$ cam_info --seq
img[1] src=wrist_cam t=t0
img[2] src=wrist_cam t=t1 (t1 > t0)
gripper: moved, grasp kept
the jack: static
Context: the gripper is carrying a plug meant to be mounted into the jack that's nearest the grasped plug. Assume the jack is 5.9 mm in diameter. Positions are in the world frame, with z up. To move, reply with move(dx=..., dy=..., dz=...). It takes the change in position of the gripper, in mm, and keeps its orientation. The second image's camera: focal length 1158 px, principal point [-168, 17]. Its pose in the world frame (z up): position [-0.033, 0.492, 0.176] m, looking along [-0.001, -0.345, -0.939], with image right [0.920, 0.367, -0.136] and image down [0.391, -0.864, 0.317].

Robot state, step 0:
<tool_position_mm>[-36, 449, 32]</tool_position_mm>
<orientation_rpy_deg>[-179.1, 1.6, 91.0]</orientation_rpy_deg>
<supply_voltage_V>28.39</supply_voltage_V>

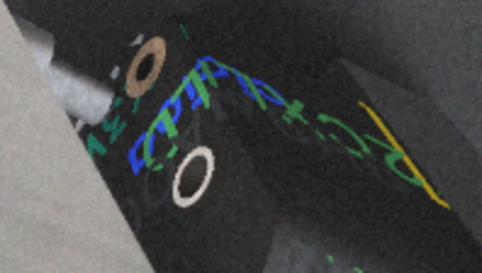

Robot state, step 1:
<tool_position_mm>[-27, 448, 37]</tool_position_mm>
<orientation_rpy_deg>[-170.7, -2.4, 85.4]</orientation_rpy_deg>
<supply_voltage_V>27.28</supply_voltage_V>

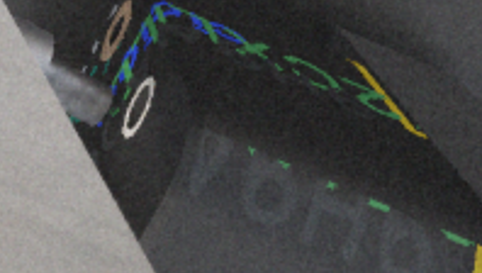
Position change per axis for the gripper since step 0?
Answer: [9, -1, 5]
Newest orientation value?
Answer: [-170.7, -2.4, 85.4]
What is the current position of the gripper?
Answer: [-27, 448, 37]
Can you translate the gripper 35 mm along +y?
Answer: move(dx=0, dy=35, dz=0)
